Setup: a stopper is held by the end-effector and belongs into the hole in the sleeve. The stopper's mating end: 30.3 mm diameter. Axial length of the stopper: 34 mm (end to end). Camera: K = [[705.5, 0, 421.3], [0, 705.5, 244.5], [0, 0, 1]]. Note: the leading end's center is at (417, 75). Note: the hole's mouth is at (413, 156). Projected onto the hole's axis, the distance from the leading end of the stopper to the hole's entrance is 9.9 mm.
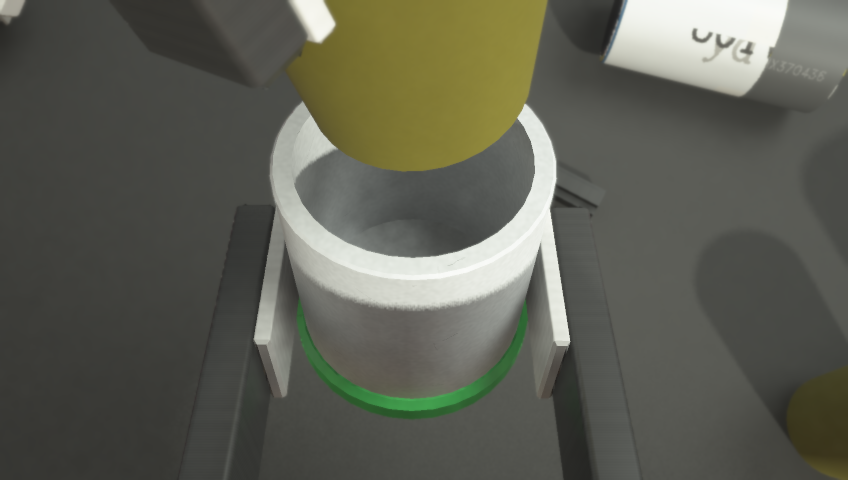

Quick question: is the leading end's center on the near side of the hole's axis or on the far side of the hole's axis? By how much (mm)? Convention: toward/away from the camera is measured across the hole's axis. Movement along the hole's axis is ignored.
4 mm to the far side
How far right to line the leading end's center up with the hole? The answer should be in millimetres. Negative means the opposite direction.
0
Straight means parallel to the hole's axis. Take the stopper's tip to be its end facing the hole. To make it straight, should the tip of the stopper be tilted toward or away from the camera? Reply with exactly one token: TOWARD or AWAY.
TOWARD
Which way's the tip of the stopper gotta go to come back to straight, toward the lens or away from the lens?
Toward
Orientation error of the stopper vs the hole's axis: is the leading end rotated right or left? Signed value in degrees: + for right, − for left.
7
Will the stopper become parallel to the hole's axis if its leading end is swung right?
no
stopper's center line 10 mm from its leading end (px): (407, 14)
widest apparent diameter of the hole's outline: 243 px
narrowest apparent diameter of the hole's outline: 183 px
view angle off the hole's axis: 42°
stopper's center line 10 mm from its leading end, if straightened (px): (418, 4)
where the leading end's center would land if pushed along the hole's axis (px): (417, 133)
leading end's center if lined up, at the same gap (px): (413, 99)
